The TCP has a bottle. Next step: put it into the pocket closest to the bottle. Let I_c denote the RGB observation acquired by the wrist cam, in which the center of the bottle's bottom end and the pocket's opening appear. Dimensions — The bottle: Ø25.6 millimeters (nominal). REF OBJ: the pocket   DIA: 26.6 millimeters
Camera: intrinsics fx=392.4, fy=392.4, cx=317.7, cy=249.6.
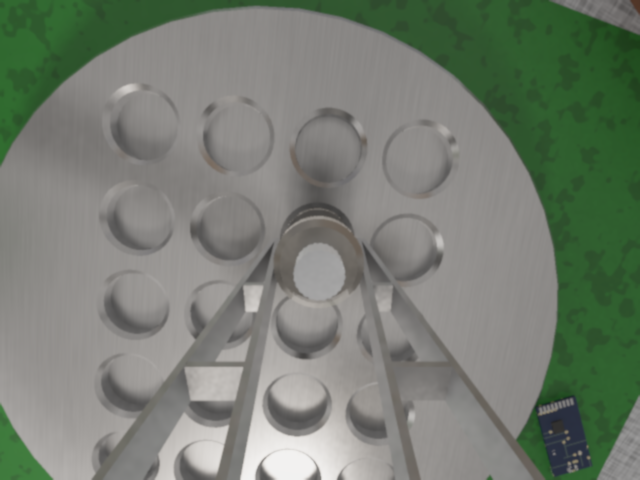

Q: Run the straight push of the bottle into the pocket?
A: Yes. It's lined up and straight, so push it straight in.
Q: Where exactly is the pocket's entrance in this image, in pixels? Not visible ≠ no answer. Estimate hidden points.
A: [317, 240]
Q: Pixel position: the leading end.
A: [317, 239]
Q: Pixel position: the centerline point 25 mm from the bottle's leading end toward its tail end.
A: [317, 249]
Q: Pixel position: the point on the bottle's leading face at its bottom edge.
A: [317, 265]
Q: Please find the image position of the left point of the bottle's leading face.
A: [290, 239]
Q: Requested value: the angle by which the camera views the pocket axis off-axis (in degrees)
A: 8
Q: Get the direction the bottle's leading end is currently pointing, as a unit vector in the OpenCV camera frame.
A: [-0.01, -0.16, 0.99]
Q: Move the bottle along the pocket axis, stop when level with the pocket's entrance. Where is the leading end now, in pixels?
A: [317, 239]
